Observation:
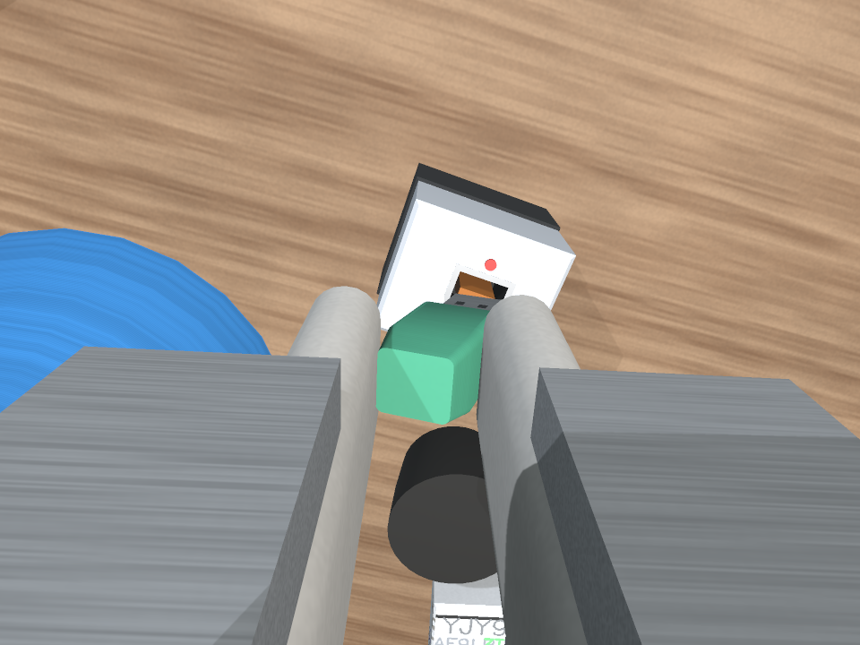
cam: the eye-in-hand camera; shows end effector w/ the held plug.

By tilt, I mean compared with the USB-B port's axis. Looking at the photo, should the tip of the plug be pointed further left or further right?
It should be pointed further left.
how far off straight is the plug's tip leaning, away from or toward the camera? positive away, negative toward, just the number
+9.9°
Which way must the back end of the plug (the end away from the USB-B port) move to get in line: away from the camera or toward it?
Away from the camera
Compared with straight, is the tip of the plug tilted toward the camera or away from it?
The tip is tilted 9.9° away from the camera.
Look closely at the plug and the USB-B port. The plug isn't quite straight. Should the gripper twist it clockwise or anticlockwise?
clockwise
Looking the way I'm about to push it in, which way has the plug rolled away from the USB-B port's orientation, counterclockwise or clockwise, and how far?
Counterclockwise, 16.6°.
